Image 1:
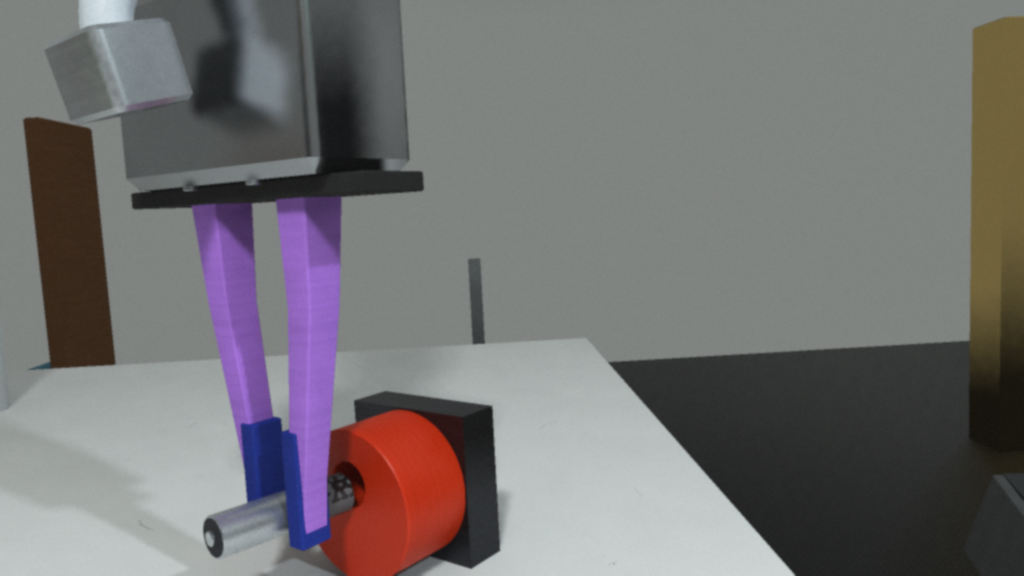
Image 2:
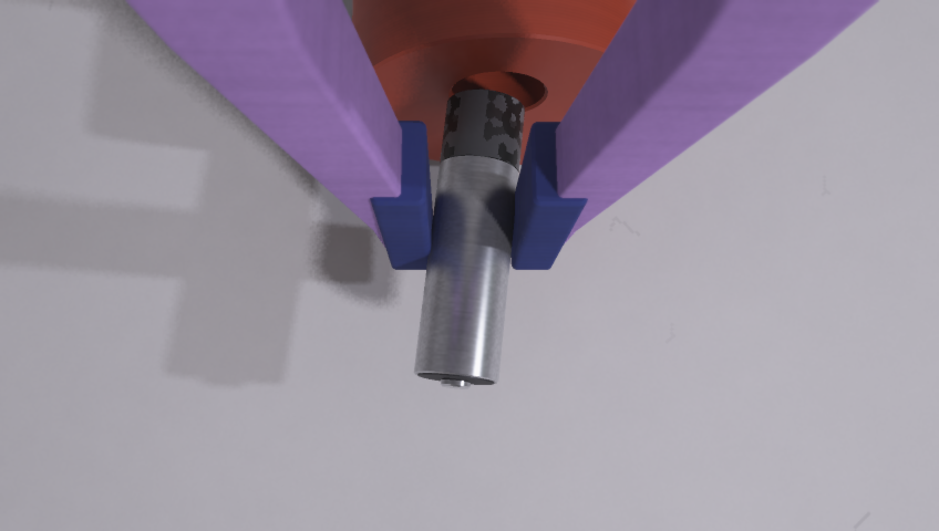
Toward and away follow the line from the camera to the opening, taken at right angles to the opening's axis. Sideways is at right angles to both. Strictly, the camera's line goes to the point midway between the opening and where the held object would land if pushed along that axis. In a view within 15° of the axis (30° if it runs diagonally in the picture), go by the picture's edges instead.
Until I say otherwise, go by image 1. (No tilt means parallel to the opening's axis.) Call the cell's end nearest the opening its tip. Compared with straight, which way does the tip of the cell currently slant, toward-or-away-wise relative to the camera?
Toward the camera
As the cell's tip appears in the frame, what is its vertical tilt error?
Tip tilted down
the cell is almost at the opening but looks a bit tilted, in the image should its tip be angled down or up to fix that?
its tip should be angled up.
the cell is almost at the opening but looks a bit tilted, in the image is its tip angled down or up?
its tip is angled down.
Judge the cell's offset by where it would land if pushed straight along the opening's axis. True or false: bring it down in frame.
False
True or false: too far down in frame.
True
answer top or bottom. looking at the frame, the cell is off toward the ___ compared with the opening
bottom
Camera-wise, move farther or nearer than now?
Nearer
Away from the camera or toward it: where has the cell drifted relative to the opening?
Away from it
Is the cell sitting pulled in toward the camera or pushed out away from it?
Pushed out away from the camera, 3 mm.
